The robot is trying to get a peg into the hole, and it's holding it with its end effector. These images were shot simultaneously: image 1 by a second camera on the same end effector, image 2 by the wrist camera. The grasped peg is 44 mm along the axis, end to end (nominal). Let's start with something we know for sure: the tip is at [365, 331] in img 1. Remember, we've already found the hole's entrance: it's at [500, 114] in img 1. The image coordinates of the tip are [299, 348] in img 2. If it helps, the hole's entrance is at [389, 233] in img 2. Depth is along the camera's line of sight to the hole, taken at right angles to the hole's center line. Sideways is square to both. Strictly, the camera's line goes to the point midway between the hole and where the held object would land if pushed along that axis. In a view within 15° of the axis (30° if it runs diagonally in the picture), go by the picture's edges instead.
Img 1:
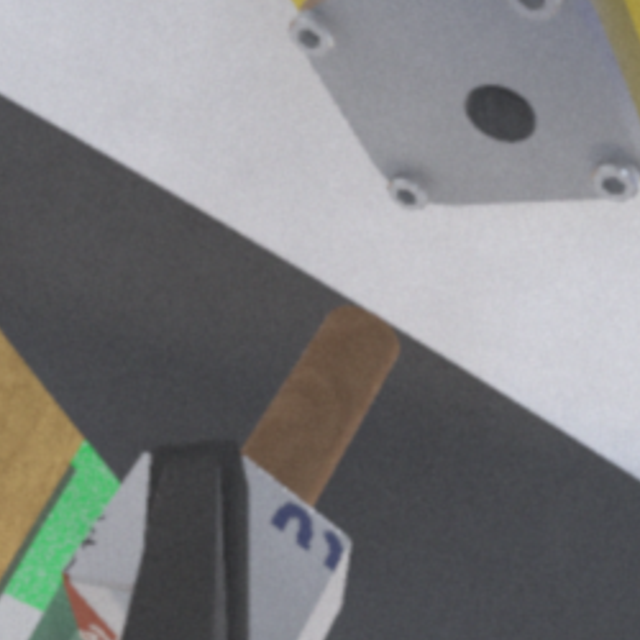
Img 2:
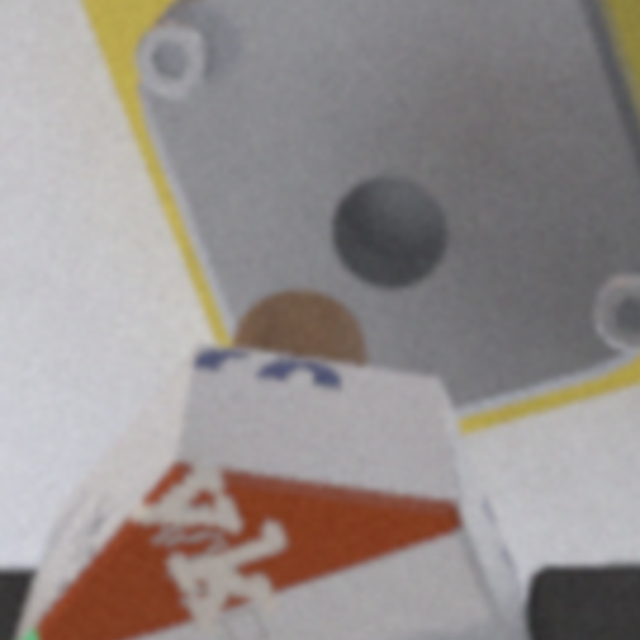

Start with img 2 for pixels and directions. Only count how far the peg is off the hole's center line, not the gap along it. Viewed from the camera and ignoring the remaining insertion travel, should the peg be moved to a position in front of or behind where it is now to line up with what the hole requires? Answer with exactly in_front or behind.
behind

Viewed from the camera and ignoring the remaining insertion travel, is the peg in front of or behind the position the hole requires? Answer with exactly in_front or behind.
in_front

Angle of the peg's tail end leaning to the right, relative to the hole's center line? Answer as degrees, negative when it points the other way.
+10

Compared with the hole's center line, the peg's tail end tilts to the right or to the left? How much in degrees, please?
10° right
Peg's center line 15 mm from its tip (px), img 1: [307, 426]
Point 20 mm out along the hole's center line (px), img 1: [447, 219]
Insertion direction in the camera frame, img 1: [0.43, -0.80, 0.43]
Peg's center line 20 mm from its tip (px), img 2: [292, 473]
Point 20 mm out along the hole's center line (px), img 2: [347, 302]
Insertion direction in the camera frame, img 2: [0.14, -0.30, 0.94]
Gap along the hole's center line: 39 mm
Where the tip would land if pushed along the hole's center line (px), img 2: [390, 202]
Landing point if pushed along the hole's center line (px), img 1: [480, 109]
